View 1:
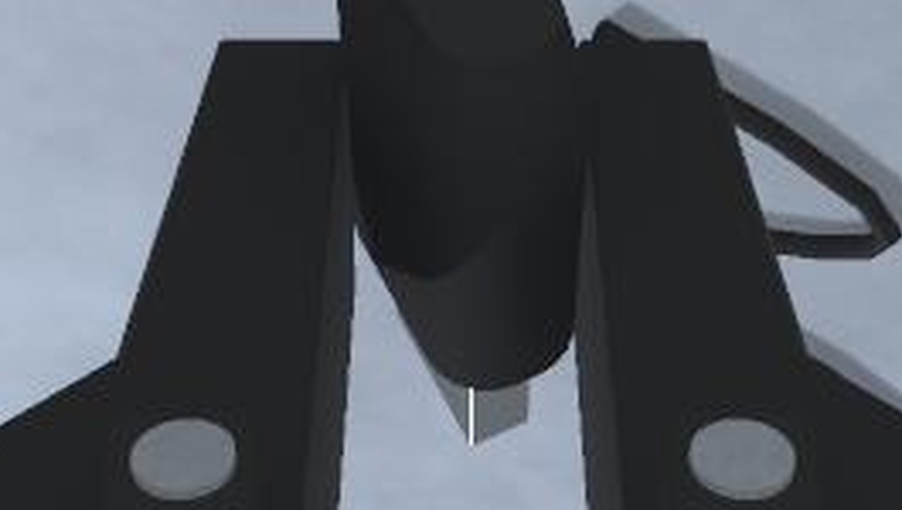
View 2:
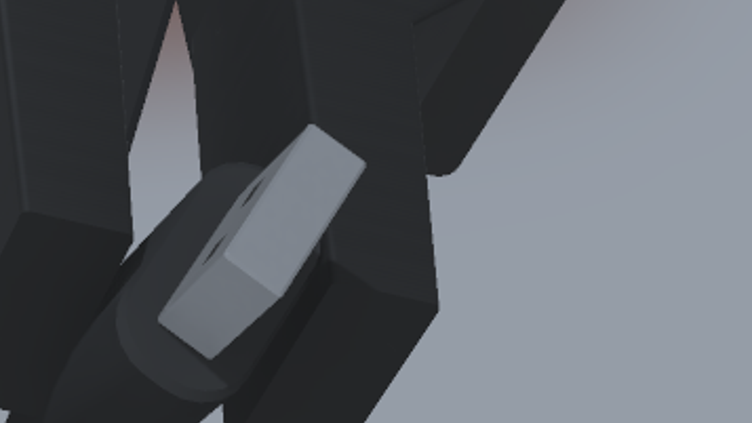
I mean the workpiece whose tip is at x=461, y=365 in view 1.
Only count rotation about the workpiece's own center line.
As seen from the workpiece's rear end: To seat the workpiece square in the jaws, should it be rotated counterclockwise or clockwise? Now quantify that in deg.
Clockwise, 26.5 degrees
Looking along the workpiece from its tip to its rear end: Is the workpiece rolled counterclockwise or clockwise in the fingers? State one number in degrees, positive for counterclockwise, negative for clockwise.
-26.5
